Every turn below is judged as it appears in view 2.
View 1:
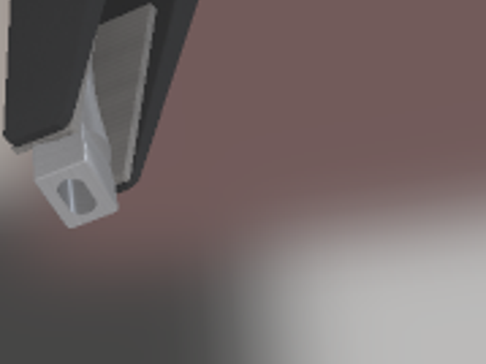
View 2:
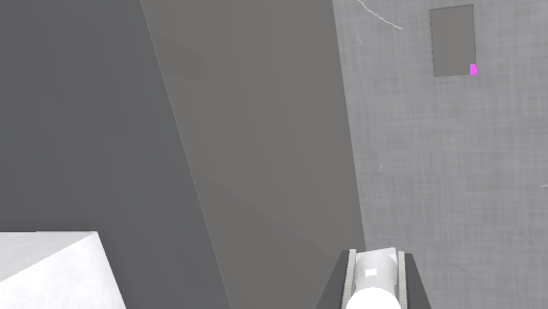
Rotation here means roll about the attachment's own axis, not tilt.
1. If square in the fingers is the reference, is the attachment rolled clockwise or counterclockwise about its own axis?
counterclockwise
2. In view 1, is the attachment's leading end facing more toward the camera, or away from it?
toward
